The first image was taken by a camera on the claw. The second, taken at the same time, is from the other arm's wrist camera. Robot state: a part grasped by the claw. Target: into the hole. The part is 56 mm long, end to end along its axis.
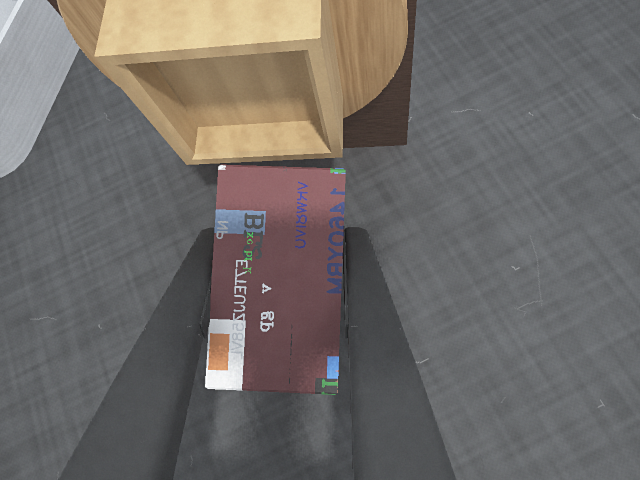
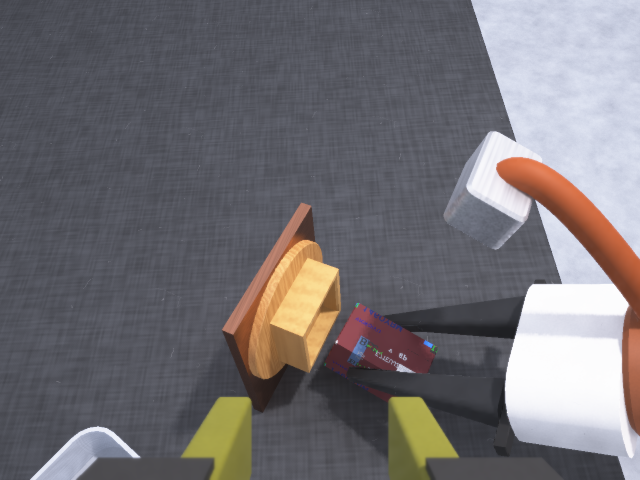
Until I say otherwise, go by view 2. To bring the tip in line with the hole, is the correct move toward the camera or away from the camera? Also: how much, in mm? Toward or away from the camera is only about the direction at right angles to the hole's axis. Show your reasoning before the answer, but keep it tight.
View 2: tip at x=340, y=333, hole at x=323, y=322
View 1: tip at x=288, y=179, hole at x=238, y=115
Let g be the gap along the axis, d the offset away from view 2's camera, and s the offset downward in view 2
s ≈ 3.0 mm
In view 2 it looks 12.1 mm out along the axis: 0.97 g + 0.24 d = 12.1
In view 1 it looks 15.4 mm across the axis (right is positive): 0.71 d - 0.71 s = 15.4
Solving: g = 6.4 mm, d = 24.7 mm
Answer: toward, 24.7 mm

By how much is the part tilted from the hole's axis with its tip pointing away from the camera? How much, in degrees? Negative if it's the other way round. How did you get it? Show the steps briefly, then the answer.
If it were straight, the part would be seen about 78° from end-on
It's seen about 89° from end-on
Its back end leans 89 - 78 = 11° away from the camera, so its tip points toward the camera
Answer: -11

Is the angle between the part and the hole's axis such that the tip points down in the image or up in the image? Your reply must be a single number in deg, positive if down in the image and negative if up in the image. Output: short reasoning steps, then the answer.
Tip at x=340, y=333
30 mm back along its center line: x=382, y=358
If it were straight, that would be at x=385, y=351
The difference has a component of 7.3 px down in the image
At about 1.66 px/mm, that's 7.3 / 1.66 = 4.4 mm
Its back end leans asin(4.4 / 30) = 8° that way, so its tip points up in the image
Answer: -8

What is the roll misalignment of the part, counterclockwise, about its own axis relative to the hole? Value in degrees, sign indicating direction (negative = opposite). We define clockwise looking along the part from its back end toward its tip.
-7
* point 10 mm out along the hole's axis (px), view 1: x=235, y=151
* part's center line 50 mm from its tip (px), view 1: x=279, y=357
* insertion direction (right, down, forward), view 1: [0.02, -0.95, 0.32]
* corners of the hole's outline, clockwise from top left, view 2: x=336, y=278, x=338, y=311, x=311, y=364, x=306, y=333
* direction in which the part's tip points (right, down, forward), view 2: [-0.87, -0.48, 0.13]
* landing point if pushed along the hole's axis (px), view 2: x=331, y=330
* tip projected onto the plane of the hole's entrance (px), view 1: x=289, y=160
